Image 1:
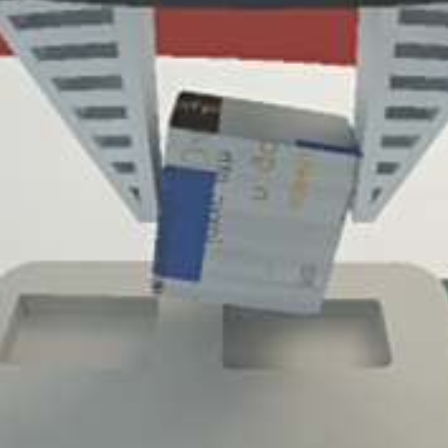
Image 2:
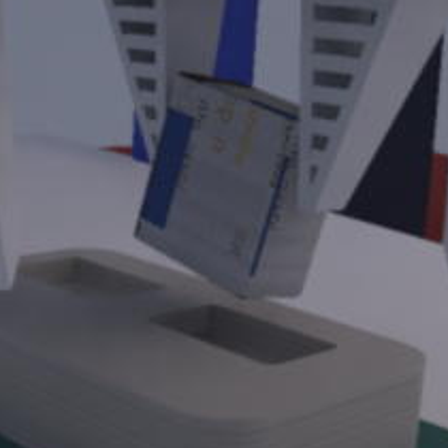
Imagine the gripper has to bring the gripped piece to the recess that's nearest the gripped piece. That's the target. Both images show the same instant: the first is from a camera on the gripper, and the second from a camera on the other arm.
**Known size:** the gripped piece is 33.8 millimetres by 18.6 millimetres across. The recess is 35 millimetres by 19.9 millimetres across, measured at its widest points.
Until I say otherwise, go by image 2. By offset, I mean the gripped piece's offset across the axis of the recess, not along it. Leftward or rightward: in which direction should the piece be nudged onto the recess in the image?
Rightward

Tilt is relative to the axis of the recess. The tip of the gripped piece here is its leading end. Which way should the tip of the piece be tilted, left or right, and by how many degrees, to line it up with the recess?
Right, 12 degrees

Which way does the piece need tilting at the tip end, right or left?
Right

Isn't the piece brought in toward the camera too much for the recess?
No

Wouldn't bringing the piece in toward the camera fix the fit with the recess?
Yes

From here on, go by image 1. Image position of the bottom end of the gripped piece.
(235, 279)

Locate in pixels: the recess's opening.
(304, 332)

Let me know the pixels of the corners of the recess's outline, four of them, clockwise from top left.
(223, 298), (380, 297), (393, 367), (219, 369)

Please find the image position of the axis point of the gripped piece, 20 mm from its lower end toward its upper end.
(252, 195)

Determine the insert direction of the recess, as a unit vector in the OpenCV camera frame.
[0.00, 0.78, 0.62]

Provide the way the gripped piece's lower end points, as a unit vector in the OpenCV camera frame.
[-0.17, 0.84, 0.51]

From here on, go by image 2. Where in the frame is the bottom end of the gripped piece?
(214, 266)

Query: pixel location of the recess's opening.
(239, 332)

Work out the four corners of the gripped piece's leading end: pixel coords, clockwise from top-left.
(133, 237), (192, 238), (299, 297), (240, 298)

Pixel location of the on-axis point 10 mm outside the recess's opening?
(242, 282)

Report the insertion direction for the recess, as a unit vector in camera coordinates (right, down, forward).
[-0.06, 0.96, 0.26]

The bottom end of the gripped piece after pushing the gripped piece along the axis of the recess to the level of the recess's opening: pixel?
(212, 309)

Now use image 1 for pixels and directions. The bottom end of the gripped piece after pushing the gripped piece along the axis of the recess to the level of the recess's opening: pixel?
(236, 309)

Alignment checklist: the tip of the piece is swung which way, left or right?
left

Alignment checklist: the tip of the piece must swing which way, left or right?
right

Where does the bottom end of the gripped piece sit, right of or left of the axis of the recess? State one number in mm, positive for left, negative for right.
+14.6
